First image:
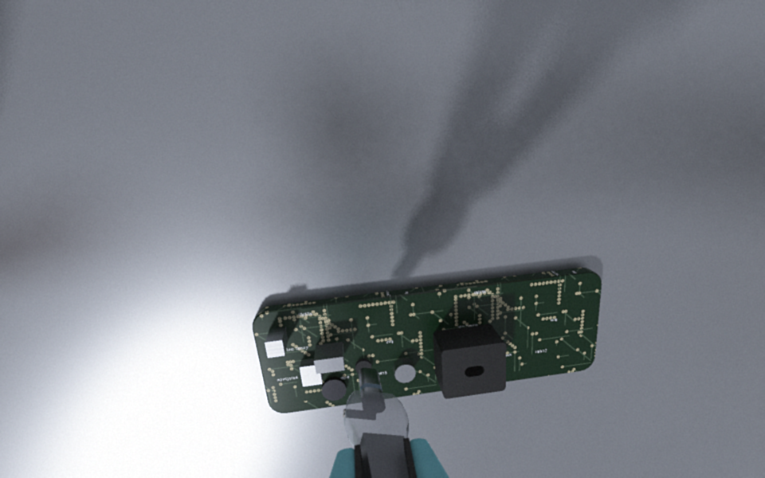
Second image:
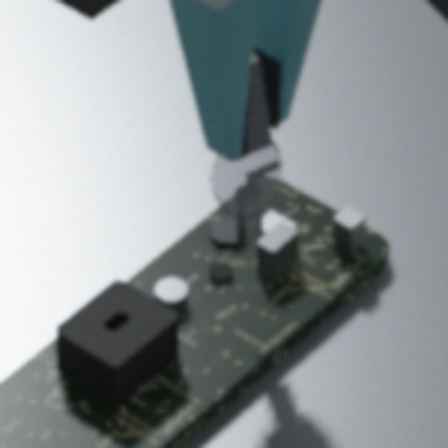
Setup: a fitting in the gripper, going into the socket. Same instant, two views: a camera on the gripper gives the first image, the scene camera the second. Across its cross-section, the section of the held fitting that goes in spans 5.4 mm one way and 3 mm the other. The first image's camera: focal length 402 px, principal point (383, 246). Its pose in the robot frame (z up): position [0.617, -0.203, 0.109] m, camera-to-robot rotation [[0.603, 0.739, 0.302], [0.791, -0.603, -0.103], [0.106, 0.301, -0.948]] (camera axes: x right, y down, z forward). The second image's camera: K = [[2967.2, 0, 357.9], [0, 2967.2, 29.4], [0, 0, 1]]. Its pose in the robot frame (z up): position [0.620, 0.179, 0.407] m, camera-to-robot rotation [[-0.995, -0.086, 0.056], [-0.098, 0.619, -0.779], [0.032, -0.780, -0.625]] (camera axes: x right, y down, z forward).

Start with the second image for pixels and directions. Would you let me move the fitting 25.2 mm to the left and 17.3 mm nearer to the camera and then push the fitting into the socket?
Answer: Not yet. Tilt the fitting's back end 3° to the right, pivoting on its tip. Roll it 18° anticlockwise, as seen from its back end. Then make that move, and push it straight in.

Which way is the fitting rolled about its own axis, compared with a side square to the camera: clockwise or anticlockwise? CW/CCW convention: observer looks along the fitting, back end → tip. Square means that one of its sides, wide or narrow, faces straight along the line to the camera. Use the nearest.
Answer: anticlockwise

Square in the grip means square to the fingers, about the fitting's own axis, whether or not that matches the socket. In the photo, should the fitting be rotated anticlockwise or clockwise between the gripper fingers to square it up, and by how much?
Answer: It should be rotated 18° anticlockwise between the fingers.
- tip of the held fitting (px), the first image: (368, 372)
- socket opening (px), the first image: (474, 371)
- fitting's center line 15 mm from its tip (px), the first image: (375, 414)
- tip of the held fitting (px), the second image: (249, 238)
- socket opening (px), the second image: (116, 321)
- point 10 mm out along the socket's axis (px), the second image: (115, 282)
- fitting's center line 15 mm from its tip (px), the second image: (247, 179)
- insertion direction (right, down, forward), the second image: [-0.03, 0.78, 0.62]
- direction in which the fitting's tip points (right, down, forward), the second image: [0.01, 0.77, 0.63]
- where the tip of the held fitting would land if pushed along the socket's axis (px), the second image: (249, 256)
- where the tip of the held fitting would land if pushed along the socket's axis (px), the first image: (366, 361)

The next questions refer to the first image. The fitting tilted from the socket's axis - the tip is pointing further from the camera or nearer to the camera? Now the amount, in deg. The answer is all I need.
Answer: 2° nearer

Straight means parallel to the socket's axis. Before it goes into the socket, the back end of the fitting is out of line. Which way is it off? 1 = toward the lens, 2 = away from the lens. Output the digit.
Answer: 2
